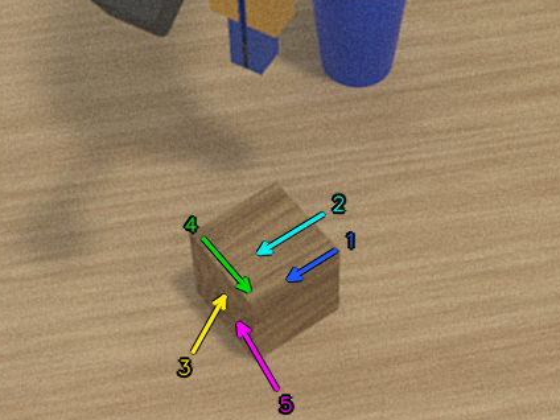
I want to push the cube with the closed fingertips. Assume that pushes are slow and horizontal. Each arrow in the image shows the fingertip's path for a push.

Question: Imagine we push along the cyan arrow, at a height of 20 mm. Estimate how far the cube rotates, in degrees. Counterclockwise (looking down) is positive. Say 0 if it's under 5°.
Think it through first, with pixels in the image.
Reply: The push goes from (322, 214) to (259, 253).
In the image, it goes mostly left.
The center of mass is at (266, 272). Projected to the push's height, it's at (266, 282).
The push's line passes above the center of mass.
Pushing left, above the center of mass, turns it counterclockwise.
Answer: 28
